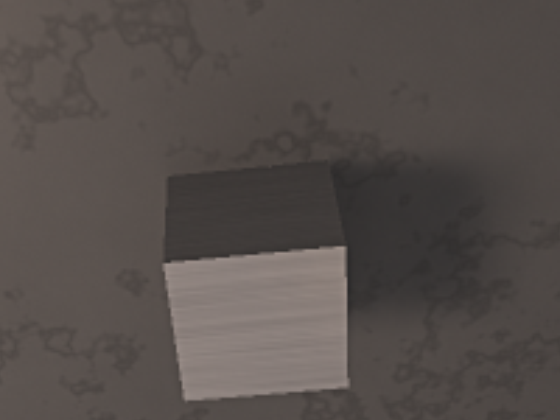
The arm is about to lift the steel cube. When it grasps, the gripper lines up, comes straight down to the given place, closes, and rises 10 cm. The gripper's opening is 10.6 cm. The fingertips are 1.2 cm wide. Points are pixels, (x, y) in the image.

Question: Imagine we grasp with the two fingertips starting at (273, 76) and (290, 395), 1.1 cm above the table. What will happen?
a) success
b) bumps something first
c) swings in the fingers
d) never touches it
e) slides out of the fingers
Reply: a
